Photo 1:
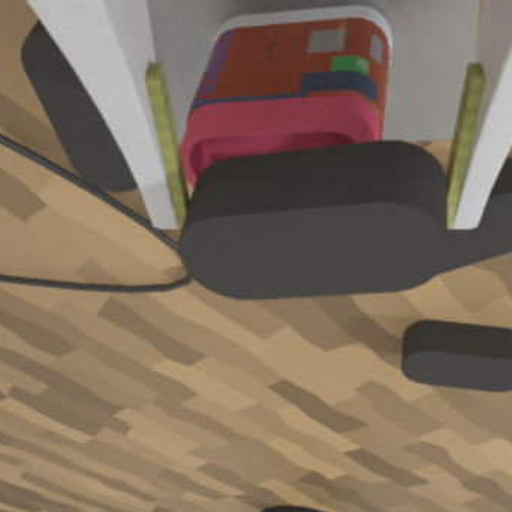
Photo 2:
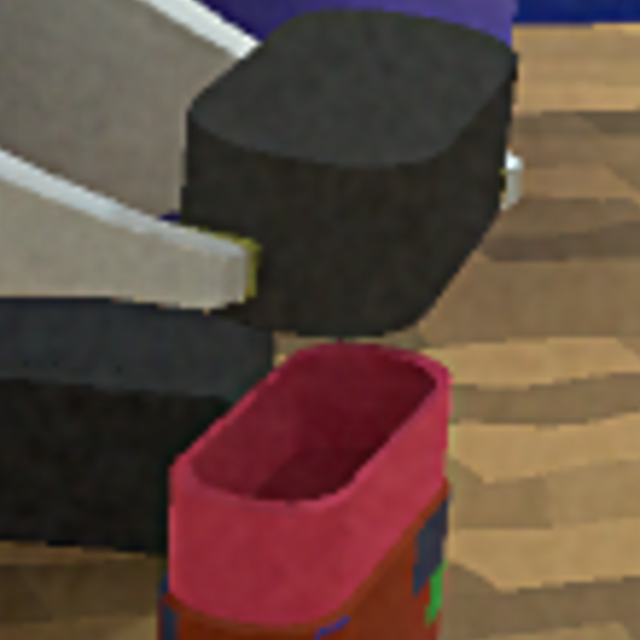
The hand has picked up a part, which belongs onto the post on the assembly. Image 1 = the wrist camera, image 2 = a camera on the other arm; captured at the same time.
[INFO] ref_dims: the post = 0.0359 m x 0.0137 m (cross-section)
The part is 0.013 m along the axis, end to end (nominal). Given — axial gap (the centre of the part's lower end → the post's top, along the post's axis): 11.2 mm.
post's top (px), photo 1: (275,164)
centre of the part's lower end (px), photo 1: (317,195)
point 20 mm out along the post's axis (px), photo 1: (256,244)
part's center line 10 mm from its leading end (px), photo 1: (310,241)
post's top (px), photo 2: (318,421)
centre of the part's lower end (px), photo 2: (344,245)
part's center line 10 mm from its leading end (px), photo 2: (358,121)
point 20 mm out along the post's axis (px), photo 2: (334,172)
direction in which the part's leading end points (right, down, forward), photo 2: [-0.13, 0.87, 0.48]
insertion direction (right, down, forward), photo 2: [-0.09, 0.88, 0.47]
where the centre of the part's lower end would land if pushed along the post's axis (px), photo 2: (336,377)
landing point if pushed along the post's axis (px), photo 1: (325,152)

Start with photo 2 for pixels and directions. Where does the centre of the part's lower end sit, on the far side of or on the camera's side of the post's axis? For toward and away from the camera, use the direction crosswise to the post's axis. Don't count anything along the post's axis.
far side

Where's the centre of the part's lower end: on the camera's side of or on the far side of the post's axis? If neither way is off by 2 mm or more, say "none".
far side

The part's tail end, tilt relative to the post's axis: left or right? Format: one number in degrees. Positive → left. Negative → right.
-2.3

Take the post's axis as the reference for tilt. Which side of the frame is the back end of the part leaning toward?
Right

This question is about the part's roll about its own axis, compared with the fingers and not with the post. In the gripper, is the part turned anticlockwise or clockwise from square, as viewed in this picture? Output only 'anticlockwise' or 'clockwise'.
anticlockwise

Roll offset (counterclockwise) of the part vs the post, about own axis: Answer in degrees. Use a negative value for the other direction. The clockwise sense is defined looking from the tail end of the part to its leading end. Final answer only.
4.2

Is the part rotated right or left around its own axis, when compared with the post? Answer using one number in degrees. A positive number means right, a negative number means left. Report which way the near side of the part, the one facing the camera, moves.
4.2

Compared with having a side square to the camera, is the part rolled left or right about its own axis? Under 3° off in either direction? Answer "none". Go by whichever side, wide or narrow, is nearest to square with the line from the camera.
left
